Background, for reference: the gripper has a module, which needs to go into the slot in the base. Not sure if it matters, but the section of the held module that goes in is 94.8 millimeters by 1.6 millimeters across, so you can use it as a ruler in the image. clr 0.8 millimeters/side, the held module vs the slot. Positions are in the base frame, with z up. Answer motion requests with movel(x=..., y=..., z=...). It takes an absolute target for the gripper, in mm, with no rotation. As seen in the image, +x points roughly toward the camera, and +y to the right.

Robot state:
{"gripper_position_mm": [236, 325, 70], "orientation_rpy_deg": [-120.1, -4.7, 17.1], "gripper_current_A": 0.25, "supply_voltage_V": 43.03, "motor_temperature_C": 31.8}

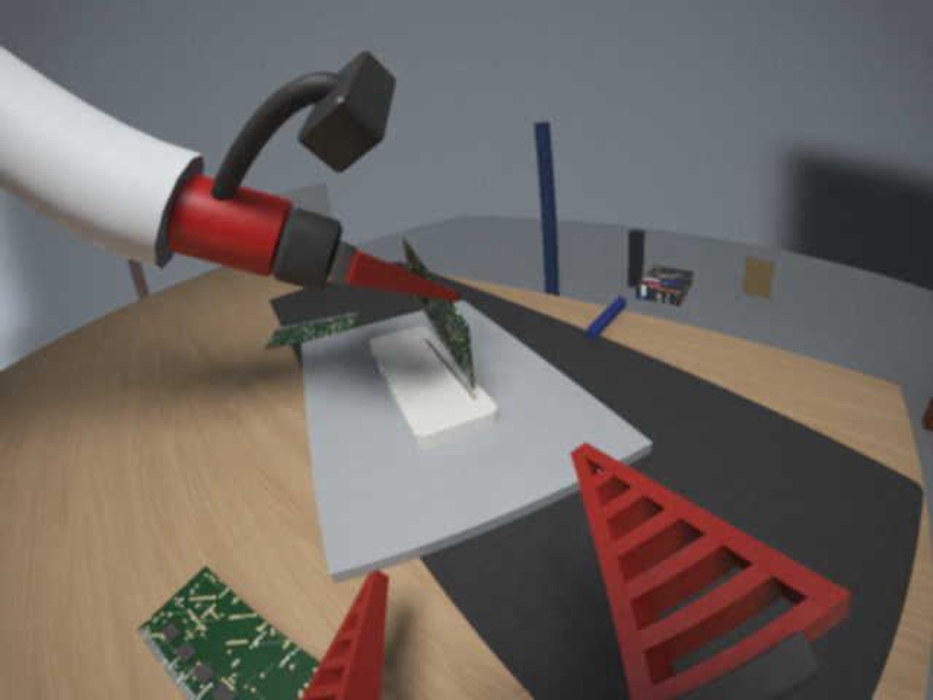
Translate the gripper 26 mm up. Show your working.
Now at [236, 325, 70]
Move by [0, 0, 26]
x: 236 + 0 = 236
y: 325 + 0 = 325
z: 70 + 26 = 96
So: movel(x=236, y=325, z=96)
